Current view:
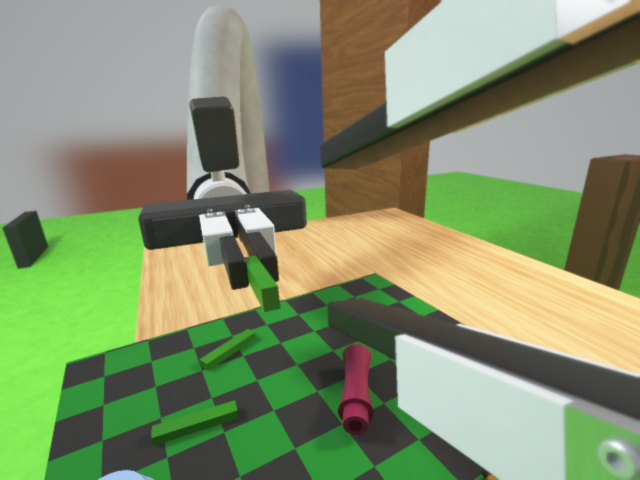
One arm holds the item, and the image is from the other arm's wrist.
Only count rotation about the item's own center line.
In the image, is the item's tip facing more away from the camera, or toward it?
toward
